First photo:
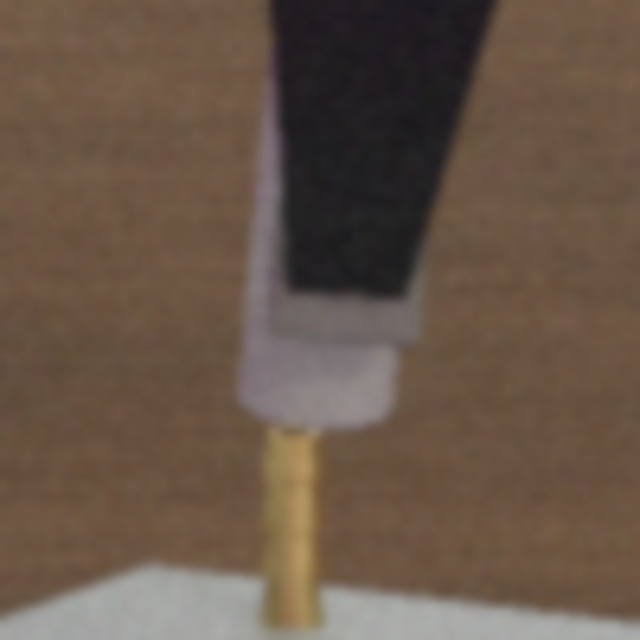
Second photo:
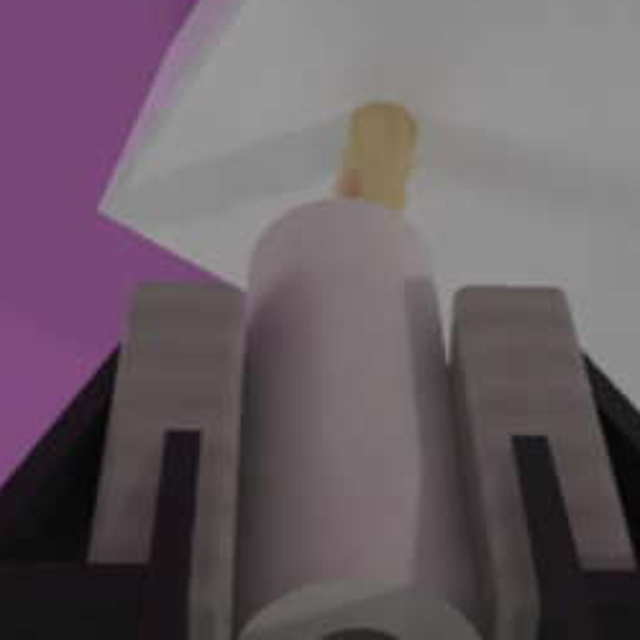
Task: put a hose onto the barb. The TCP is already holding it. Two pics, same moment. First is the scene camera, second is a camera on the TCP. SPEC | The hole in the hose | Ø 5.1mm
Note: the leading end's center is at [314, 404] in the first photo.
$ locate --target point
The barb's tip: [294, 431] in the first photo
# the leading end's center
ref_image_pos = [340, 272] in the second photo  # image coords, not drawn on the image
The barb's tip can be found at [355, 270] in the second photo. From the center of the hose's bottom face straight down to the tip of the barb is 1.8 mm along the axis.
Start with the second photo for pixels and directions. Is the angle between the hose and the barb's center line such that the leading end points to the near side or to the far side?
far side
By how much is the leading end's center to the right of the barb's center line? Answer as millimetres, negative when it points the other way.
-0.8
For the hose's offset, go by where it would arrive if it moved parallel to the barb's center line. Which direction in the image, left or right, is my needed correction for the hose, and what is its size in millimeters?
Right, 0.8 mm
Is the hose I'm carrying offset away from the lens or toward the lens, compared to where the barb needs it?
It's offset toward the lens.
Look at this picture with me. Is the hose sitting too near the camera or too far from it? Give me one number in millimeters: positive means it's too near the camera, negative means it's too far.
+1.2 mm
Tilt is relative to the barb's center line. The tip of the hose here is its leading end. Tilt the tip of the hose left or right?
Right
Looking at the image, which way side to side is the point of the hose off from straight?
Left
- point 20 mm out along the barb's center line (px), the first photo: [300, 140]
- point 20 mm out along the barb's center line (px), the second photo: [297, 564]
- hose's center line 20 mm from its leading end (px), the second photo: [353, 560]
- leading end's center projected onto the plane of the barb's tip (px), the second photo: [345, 251]
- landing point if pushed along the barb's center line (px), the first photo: [314, 429]
